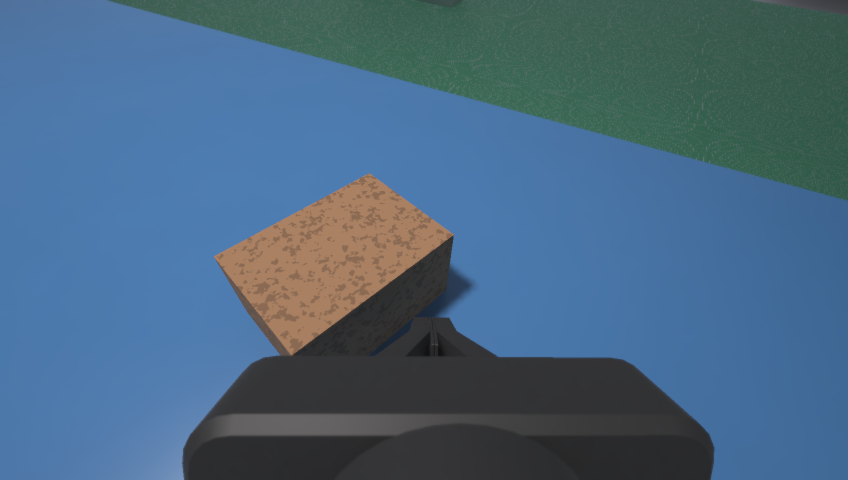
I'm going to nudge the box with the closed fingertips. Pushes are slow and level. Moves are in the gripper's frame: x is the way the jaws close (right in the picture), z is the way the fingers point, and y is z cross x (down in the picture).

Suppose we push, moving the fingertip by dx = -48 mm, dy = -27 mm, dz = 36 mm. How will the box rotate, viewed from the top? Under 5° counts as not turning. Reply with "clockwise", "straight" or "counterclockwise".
straight
